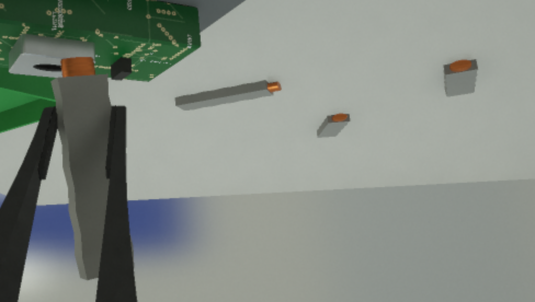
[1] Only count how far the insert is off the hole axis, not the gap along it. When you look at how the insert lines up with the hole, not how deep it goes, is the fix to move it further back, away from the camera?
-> Yes

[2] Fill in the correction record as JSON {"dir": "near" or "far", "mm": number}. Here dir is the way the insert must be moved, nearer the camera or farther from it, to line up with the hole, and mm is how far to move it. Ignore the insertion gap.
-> {"dir": "far", "mm": 17.0}

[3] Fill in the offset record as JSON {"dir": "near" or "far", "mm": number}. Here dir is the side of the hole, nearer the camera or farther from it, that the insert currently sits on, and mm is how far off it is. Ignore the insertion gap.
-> {"dir": "near", "mm": 17.0}

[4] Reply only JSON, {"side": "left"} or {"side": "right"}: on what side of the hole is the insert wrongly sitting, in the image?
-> {"side": "right"}

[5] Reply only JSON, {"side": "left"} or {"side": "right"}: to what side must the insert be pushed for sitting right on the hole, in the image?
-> {"side": "left"}

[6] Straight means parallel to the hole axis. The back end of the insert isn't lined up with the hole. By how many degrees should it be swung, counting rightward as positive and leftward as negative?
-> -6.9°

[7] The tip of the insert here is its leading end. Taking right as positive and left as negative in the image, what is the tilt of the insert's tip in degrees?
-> -6.9°

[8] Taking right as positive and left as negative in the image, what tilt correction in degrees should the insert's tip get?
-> 6.9°

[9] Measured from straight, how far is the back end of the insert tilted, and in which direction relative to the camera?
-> 9.3°, away from the camera
